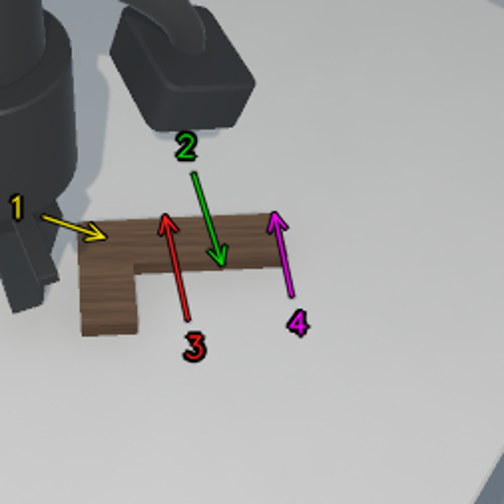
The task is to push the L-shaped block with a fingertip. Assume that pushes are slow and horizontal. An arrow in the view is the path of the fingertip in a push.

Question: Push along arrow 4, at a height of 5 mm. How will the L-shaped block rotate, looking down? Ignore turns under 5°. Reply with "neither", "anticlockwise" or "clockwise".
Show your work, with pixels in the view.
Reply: The push goes from (291, 296) to (274, 214).
In the view, it goes mostly up.
The center of mass is at (162, 257).
The push's line passes right of the center of mass.
Pushing up, right of the center of mass, turns it counterclockwise.
Answer: anticlockwise
